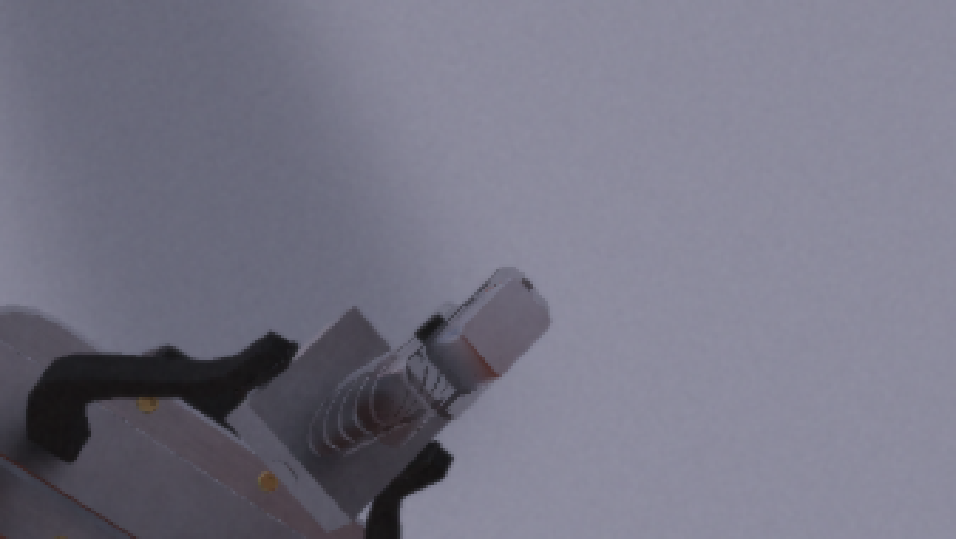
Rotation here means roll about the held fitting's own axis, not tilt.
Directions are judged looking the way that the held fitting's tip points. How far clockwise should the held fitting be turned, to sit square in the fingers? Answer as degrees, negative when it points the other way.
15.9
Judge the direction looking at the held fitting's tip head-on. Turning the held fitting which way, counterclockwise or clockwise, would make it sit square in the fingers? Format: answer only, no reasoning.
counterclockwise
